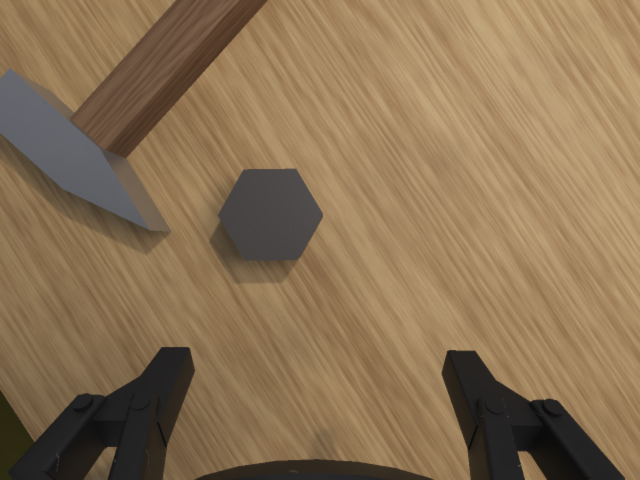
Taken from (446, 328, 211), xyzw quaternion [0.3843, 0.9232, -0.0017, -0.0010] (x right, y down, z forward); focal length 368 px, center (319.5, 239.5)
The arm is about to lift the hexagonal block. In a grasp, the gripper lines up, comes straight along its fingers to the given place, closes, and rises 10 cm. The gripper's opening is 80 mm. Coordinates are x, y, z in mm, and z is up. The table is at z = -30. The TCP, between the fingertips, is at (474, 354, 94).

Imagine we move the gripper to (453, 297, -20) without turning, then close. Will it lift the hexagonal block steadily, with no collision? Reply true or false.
true

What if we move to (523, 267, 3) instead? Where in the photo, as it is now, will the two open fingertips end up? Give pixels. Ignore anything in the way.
(77, 261) and (218, 262)

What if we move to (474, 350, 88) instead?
(189, 345) and (429, 348)

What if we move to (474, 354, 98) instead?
(187, 364) and (448, 367)

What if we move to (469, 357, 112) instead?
(187, 375) and (486, 379)
